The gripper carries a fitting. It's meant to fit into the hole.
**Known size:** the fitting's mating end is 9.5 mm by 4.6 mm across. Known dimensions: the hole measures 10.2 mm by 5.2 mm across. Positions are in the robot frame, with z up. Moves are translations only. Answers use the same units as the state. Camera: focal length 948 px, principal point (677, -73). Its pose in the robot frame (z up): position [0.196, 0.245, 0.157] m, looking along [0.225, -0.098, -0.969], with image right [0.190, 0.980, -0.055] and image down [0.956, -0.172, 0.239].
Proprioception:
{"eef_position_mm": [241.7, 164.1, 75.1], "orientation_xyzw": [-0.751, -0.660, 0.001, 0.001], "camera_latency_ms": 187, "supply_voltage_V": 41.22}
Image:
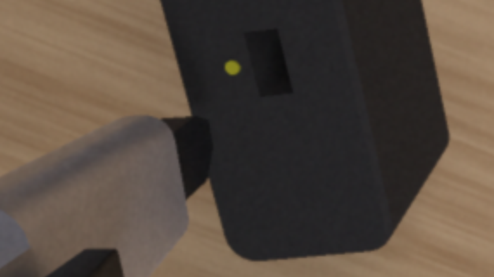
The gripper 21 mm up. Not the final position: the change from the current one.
[0.0, 0.0, 21.0]
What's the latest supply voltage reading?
41.22 V
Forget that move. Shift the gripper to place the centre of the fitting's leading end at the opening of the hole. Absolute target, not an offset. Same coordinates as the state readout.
[234.8, 172.9, 69.0]
